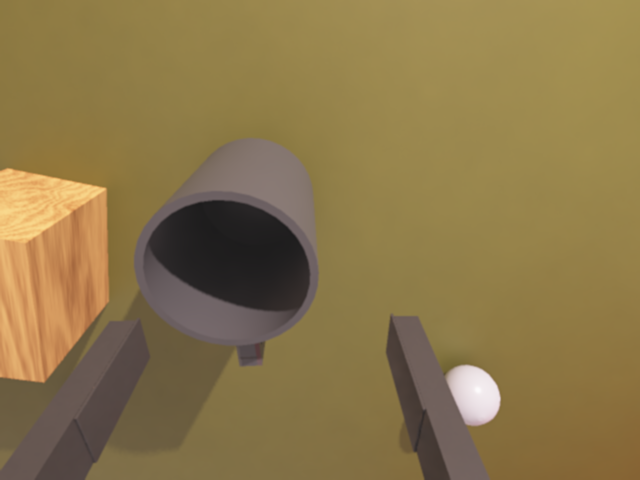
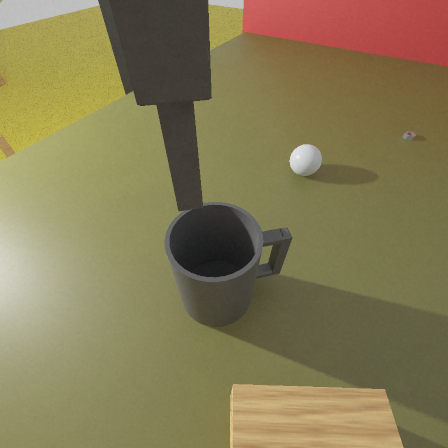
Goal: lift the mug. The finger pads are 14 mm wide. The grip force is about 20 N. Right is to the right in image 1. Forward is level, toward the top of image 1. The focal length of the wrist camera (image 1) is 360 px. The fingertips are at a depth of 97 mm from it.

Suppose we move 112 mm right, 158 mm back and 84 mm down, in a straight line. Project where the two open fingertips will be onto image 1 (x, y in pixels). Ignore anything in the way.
[410, 424] and [503, 421]

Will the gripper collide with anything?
No
